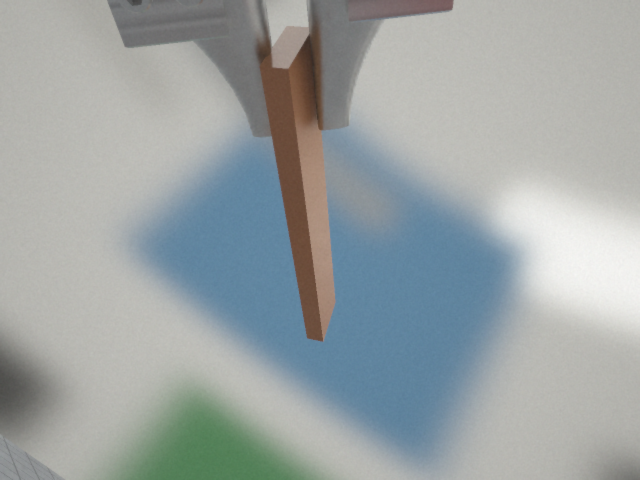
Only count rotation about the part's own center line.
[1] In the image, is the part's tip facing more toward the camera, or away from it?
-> Away
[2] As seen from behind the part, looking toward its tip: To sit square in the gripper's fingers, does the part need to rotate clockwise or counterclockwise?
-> Counterclockwise
